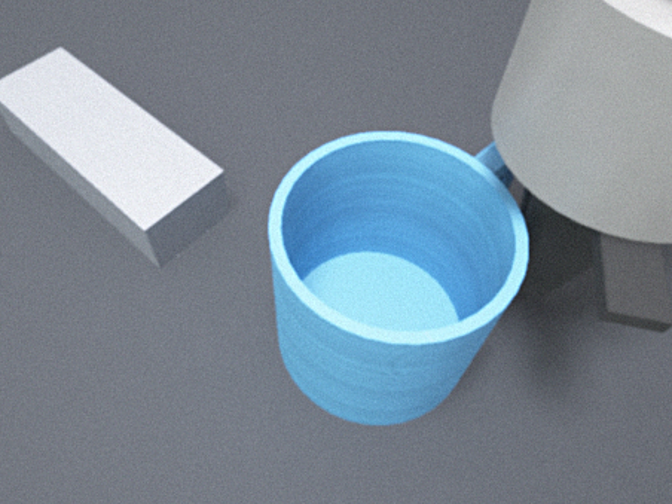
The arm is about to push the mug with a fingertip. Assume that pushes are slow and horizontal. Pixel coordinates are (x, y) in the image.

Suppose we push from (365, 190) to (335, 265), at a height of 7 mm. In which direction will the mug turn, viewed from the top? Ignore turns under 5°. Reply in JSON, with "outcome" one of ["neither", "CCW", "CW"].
{"outcome": "CCW"}
